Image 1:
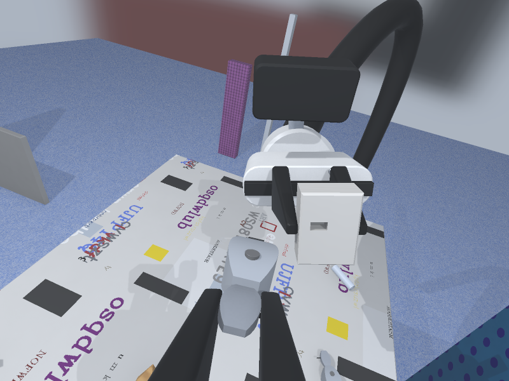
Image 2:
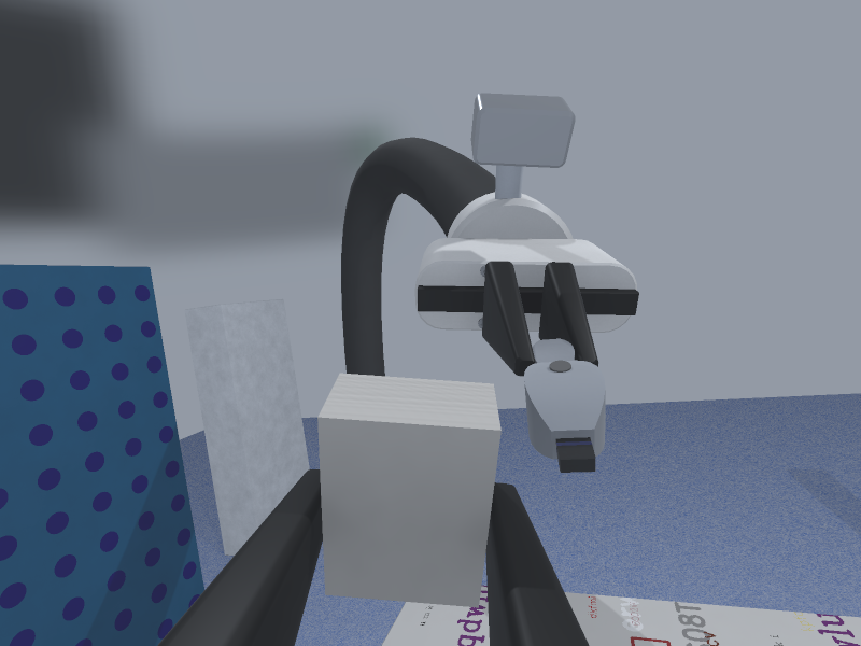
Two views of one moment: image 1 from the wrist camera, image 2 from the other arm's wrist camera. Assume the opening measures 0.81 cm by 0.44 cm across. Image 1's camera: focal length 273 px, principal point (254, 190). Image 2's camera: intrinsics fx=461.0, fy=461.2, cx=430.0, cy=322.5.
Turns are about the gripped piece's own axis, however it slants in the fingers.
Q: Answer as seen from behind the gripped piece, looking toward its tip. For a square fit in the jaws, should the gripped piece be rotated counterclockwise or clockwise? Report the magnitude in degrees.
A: 9° counterclockwise
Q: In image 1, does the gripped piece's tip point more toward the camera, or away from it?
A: away
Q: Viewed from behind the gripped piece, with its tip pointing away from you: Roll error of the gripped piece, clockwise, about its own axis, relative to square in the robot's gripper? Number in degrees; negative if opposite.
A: 9
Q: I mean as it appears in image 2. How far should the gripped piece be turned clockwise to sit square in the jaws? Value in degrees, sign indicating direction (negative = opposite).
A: 9
